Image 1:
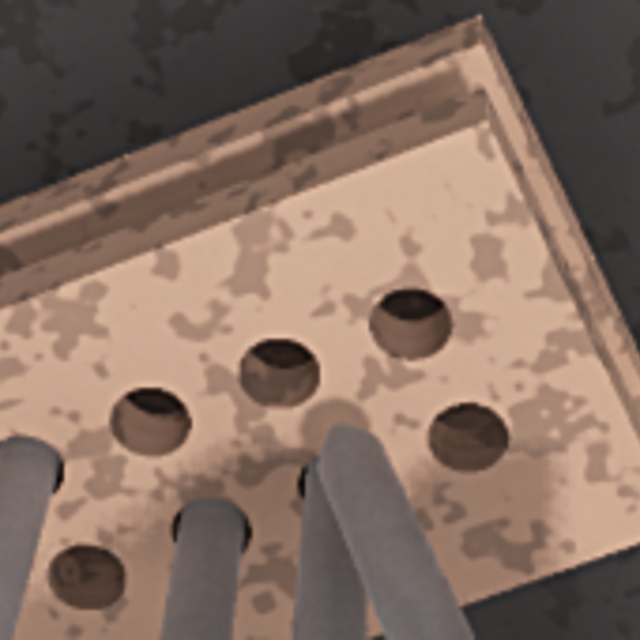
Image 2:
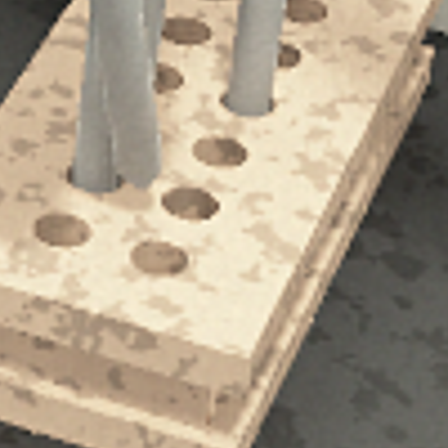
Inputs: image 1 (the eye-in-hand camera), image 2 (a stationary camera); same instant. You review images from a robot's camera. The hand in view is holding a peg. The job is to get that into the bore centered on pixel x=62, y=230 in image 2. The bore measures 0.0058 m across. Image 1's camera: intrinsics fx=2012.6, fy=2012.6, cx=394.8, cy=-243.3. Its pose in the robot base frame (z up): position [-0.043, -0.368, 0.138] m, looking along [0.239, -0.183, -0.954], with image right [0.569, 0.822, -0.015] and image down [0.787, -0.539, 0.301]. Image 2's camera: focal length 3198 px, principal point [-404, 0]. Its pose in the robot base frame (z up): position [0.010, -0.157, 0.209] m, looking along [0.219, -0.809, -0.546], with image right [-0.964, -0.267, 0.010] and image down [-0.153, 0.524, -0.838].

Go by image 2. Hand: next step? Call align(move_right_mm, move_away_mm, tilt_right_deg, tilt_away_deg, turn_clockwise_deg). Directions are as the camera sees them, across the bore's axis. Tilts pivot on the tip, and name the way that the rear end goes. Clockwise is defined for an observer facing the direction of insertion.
align(-7.4, -5.5, 11, 14, 0)
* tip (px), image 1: [340, 435]
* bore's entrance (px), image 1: [468, 438]
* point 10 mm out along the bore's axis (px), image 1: [471, 532]
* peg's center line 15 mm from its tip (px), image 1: [403, 578]
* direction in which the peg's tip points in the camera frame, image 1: [-0.29, -0.28, 0.92]
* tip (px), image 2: [142, 182]
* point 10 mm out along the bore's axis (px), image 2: [71, 148]
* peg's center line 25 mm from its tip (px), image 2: [115, 10]
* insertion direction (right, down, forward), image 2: [-0.01, 0.84, 0.55]
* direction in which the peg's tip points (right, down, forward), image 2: [0.22, 0.69, 0.69]
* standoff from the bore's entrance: 3.0 mm
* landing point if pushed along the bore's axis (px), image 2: [139, 206]
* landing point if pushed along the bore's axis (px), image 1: [341, 409]
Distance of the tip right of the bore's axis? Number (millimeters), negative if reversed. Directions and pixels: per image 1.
-9.0
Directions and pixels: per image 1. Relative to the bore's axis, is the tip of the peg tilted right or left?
left
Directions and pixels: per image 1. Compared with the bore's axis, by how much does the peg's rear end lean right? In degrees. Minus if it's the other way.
17.6
